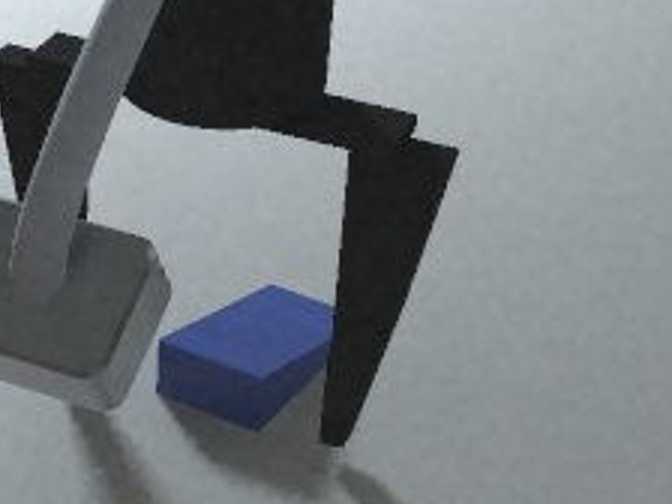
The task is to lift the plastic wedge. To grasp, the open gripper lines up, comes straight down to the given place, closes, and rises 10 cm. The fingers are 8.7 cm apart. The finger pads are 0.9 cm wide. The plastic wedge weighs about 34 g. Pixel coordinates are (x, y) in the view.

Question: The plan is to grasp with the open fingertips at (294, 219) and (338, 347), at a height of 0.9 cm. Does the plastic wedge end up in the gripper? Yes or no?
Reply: No
